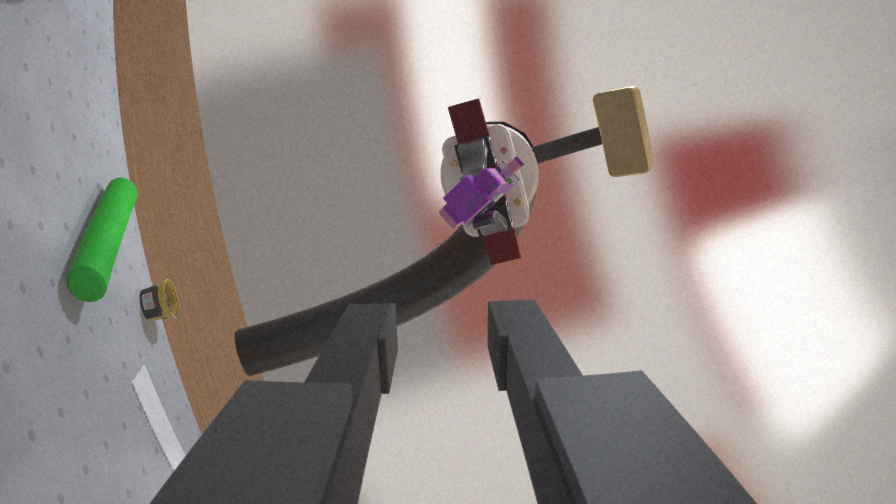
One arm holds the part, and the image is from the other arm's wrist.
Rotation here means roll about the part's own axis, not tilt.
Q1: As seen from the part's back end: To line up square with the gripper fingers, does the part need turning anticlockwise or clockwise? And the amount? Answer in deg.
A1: anticlockwise, 29 degrees
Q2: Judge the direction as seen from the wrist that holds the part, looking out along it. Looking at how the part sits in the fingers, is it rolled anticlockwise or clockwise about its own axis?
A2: clockwise
